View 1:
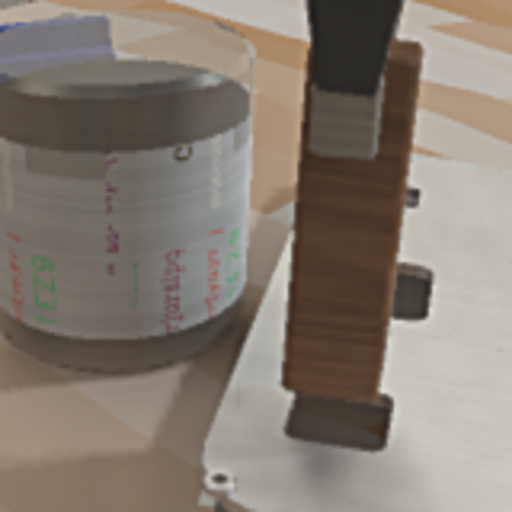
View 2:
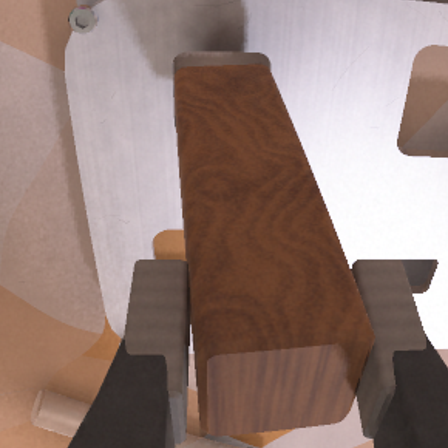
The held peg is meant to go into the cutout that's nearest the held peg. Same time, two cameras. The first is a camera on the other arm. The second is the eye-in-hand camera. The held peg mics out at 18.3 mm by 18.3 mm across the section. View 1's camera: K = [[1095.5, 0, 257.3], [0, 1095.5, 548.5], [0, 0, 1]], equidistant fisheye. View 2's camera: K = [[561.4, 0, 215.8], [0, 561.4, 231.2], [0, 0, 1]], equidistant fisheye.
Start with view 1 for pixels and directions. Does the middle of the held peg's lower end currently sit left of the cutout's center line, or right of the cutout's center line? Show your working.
Tip at x=333, y=377, cutout at x=340, y=415
Gap along the axis ≈ 8.6 mm
Pushed straight in, it lands at x=329, y=413
Its miss has a component of 10.7 px left
Scale that way ≈ 5.11 px/mm
Offset = 10.7 / 5.11 = 2.1 mm
Answer: left
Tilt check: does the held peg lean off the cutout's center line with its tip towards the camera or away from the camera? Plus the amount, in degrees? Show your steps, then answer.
If it were straight, the held peg would be seen about 56° from end-on
It's seen about 62° from end-on
Its back end leans 62 - 56 = 6° away from the camera, so its tip points towards the camera
Answer: 6° towards
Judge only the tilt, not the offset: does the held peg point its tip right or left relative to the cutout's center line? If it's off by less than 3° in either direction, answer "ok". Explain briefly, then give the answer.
Tip at x=333, y=377
30 mm back along its center line: x=349, y=231
If it were straight, that would be at x=347, y=237
The difference has a component of 0.4 px right
At about 5.66 px/mm, that's 0.4 / 5.66 = 0.1 mm
Its back end leans asin(0.1 / 30) = 0° that way
Answer: ok
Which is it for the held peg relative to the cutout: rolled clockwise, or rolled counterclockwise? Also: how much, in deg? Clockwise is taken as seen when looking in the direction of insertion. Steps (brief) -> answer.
Across its tip, its midline runs from x=290, y=371 to x=376, y=383
Matched to the cutout, that would run from x=291, y=370 to x=376, y=384
So it's rolled about 0°
Answer: 0°
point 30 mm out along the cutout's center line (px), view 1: x=355, y=281
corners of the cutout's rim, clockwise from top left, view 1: x=298, y=379, x=396, y=395, x=385, y=454, x=280, y=437
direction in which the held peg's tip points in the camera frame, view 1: [-0.06, 0.79, 0.61]
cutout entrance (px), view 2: x=221, y=95
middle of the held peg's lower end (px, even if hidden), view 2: x=222, y=106
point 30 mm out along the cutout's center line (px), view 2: x=222, y=178
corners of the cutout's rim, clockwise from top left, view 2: x=171, y=51, x=272, y=52, x=266, y=137, x=174, y=136
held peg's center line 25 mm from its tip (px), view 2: x=238, y=180
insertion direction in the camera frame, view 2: [0.00, -0.66, 0.75]
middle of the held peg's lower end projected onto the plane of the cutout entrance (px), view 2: x=221, y=86
